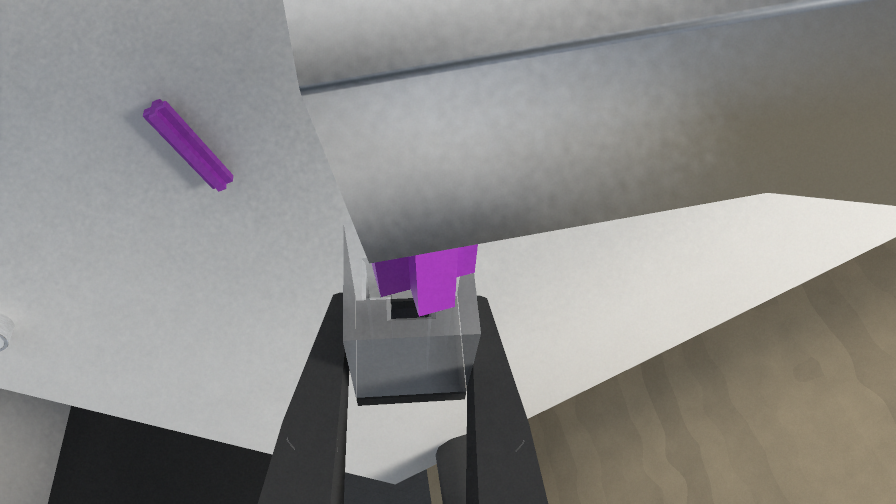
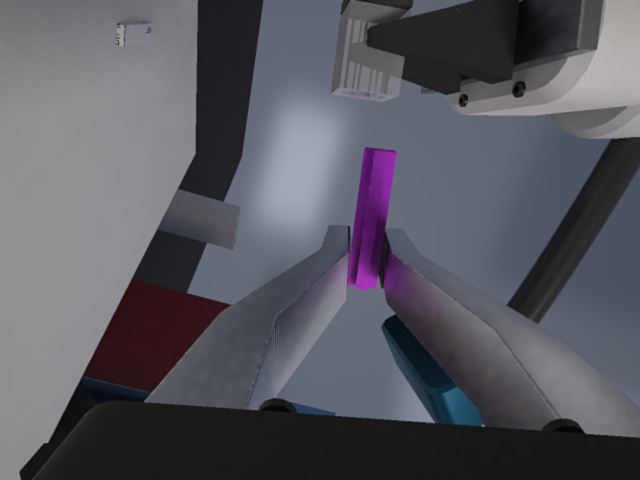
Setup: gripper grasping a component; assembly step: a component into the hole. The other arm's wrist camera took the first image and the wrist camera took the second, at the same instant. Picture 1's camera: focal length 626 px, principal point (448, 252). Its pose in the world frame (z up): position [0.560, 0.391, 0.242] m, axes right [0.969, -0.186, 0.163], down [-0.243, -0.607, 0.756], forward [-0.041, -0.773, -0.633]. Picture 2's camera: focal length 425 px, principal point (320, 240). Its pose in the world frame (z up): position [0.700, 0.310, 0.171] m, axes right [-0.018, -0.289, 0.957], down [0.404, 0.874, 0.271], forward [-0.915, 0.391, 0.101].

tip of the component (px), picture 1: (423, 272)
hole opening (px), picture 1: (409, 276)
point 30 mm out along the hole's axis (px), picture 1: (409, 140)
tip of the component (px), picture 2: (380, 148)
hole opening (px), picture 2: (362, 95)
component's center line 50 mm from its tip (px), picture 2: (360, 285)
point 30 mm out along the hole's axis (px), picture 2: (350, 184)
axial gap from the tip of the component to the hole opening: 16.6 mm
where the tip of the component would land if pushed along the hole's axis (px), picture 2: (388, 98)
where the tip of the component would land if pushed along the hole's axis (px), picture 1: (421, 329)
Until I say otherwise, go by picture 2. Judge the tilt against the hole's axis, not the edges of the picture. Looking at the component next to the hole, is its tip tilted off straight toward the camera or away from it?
Its tip is tilted off toward the camera.
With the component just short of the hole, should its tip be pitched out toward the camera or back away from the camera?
Back away from the camera
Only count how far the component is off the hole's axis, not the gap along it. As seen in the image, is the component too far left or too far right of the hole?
Too far right
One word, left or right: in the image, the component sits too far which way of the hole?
right
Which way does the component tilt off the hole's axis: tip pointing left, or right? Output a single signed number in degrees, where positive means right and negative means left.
0
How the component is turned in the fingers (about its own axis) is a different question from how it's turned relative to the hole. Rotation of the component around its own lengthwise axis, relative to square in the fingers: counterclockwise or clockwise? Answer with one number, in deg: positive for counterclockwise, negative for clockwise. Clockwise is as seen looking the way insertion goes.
3
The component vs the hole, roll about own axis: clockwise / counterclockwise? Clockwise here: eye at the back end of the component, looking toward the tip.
counterclockwise
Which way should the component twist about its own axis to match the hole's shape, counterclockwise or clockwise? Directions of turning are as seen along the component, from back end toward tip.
clockwise
